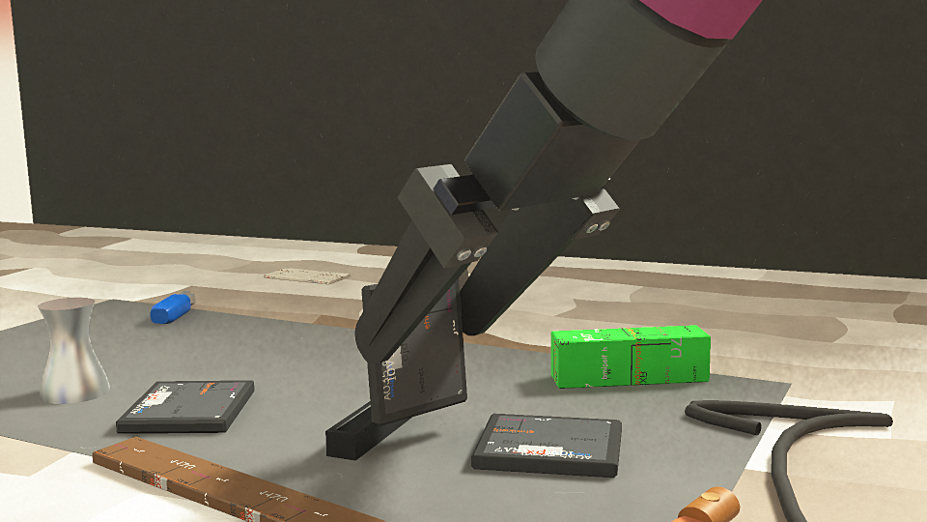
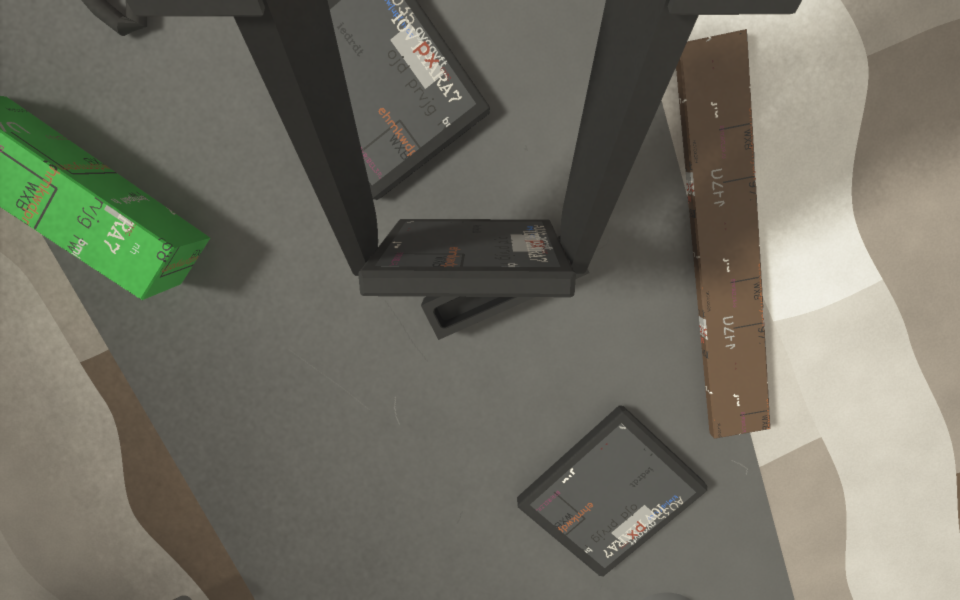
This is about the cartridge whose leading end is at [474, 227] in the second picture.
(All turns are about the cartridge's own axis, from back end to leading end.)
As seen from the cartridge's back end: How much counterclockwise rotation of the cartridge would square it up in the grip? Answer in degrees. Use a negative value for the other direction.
0
